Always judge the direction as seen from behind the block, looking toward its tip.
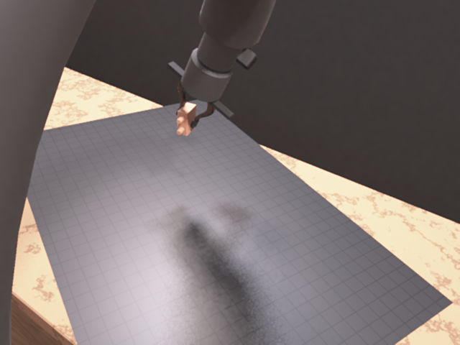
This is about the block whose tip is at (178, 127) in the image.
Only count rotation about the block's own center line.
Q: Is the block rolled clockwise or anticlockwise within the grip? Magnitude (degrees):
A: clockwise, 23 degrees
